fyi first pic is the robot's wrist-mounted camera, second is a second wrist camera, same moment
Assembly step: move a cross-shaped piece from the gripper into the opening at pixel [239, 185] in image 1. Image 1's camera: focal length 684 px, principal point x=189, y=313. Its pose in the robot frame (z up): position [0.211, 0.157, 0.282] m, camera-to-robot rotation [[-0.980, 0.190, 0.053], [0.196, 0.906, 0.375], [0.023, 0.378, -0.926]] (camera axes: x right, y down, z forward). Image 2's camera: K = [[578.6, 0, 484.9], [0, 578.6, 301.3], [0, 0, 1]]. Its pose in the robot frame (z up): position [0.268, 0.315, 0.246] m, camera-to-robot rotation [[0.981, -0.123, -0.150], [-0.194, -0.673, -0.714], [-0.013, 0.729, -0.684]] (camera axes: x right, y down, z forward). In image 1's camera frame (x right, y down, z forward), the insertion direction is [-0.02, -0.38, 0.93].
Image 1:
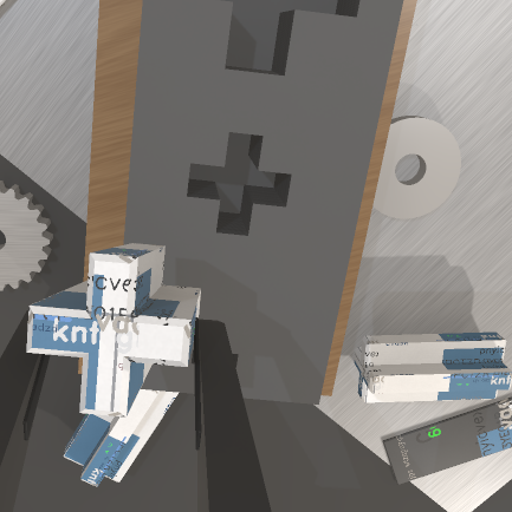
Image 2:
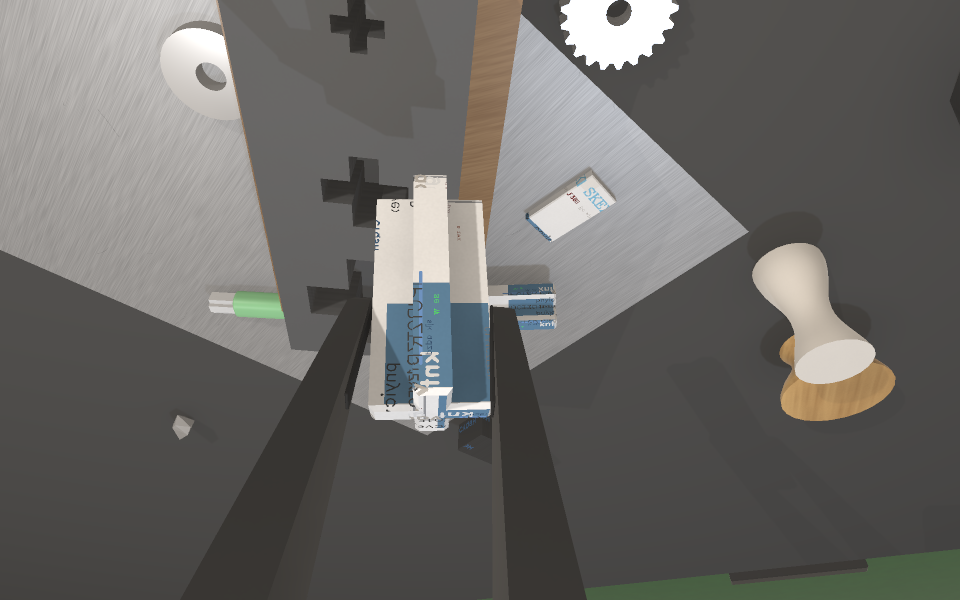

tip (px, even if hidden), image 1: x=145, y=299
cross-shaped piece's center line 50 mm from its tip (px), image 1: x=116, y=328
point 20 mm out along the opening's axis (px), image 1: x=245, y=200
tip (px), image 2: x=429, y=206
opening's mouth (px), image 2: x=365, y=194
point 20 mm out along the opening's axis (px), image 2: x=355, y=231
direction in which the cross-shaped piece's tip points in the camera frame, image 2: [-0.05, -0.88, 0.48]
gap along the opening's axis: 35.6 mm
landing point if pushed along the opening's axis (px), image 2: x=438, y=138
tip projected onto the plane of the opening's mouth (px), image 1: x=149, y=258
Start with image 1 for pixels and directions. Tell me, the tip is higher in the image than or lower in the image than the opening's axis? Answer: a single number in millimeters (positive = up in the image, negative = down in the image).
-22.6
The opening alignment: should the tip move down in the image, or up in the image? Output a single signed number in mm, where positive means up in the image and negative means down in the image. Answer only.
22.6
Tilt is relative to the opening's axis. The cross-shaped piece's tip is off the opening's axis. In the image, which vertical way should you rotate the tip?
Up
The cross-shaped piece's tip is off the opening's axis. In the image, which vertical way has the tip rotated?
Down
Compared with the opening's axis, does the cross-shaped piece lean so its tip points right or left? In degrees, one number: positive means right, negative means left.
4
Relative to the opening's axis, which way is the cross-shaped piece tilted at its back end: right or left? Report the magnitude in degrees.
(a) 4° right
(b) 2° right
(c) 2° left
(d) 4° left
d
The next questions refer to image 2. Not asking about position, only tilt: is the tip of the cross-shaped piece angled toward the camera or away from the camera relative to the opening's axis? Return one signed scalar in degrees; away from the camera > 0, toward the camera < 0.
-13
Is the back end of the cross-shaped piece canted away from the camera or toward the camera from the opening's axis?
away
